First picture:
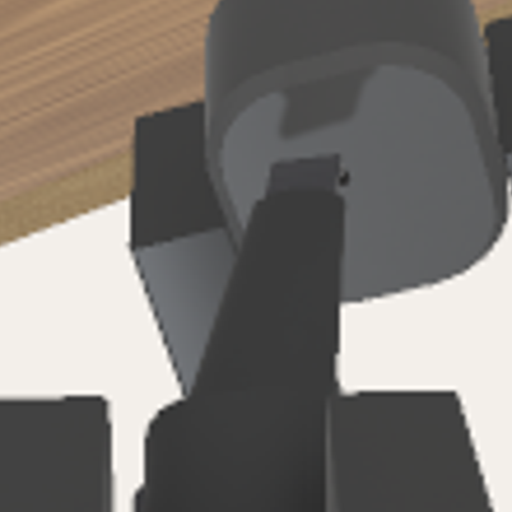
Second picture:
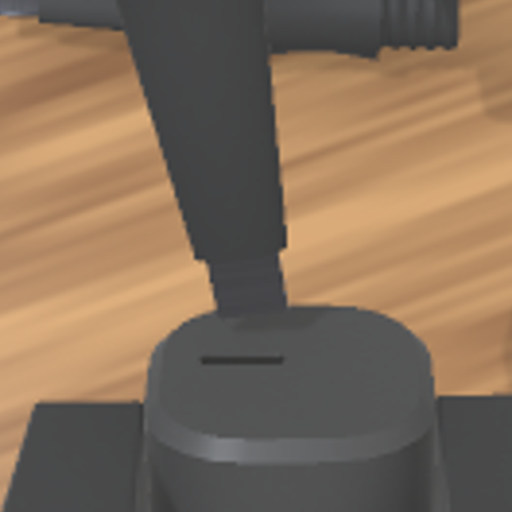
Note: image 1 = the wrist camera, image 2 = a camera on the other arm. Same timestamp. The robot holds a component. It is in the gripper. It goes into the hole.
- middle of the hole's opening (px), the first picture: x=309, y=185
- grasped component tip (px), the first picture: x=307, y=162
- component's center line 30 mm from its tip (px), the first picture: x=254, y=434
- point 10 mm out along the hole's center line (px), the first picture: x=312, y=264
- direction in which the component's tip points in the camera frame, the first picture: [0.13, -0.74, 0.66]
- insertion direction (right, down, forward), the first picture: [-0.02, -0.72, 0.69]
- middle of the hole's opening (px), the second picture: x=242, y=359
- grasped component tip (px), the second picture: x=253, y=312
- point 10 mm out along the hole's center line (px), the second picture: x=238, y=242
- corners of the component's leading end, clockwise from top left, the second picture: x=218, y=314, x=289, y=305, x=288, y=310, x=217, y=320
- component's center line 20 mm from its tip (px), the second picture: x=205, y=73
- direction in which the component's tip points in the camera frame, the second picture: [0.15, 0.82, 0.55]
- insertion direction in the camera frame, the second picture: [-0.01, 0.83, 0.55]
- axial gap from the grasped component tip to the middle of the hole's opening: 2 mm
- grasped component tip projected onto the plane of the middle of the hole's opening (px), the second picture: x=254, y=337
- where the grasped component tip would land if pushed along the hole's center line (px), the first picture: x=306, y=145

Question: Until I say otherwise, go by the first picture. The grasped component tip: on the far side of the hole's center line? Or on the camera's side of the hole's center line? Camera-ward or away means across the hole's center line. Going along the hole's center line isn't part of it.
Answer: camera's side

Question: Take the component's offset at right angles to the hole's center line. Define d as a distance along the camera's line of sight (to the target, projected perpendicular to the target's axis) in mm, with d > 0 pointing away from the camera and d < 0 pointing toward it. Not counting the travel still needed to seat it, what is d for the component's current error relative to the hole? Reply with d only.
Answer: -4

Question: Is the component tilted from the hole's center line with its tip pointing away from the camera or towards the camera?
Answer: towards

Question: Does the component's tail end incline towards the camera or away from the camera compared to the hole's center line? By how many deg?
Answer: away, 2.1°

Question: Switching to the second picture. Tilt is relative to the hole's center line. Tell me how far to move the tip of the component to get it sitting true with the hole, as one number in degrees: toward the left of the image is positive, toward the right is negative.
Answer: 8.8°
